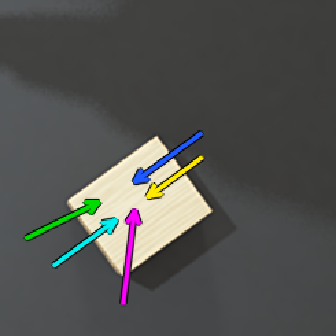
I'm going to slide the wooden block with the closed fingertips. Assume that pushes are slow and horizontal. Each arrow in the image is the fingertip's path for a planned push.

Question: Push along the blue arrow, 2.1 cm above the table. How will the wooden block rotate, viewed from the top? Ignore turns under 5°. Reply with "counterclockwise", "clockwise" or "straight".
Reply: counterclockwise
